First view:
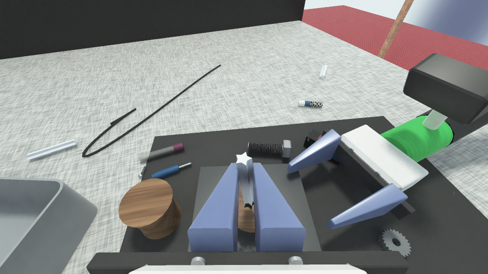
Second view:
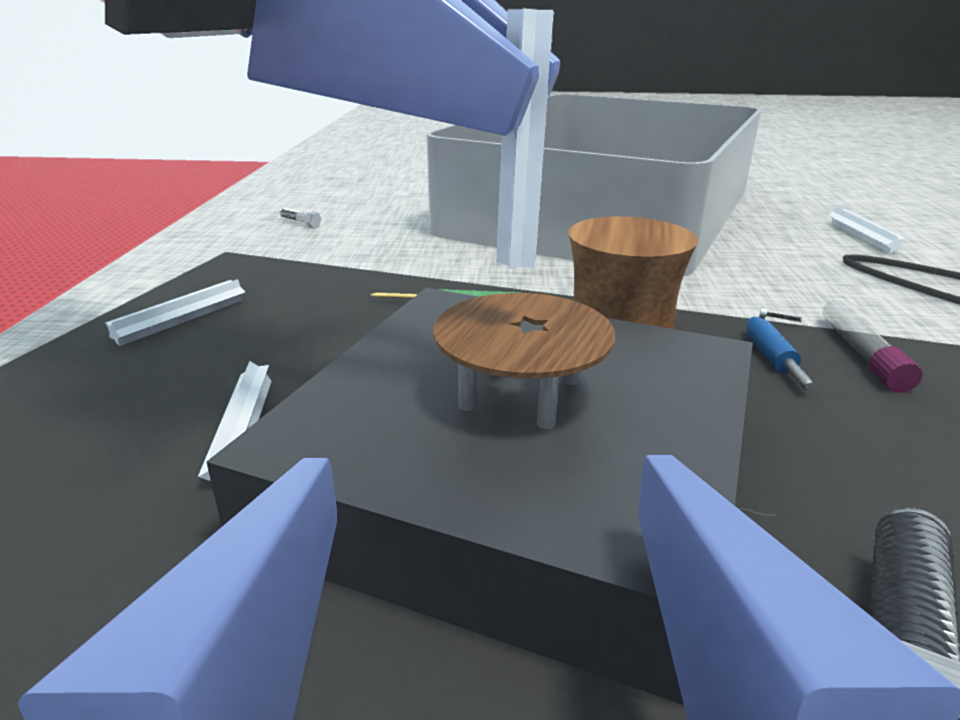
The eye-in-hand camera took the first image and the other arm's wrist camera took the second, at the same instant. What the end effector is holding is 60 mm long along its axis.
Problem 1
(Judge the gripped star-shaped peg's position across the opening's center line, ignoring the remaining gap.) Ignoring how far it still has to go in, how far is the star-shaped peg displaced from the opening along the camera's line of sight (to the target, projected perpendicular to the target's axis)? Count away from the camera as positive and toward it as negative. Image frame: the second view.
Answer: +1 mm
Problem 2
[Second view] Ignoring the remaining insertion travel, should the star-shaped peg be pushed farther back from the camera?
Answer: No.
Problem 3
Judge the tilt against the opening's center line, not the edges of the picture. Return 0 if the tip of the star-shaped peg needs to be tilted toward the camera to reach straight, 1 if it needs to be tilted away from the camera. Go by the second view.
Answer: 1
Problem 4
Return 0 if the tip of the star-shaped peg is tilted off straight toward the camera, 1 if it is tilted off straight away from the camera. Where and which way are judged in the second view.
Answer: 0
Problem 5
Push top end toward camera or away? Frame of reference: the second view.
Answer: toward
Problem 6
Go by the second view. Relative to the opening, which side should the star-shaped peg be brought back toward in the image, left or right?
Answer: Right
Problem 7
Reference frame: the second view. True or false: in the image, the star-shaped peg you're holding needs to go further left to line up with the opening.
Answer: False
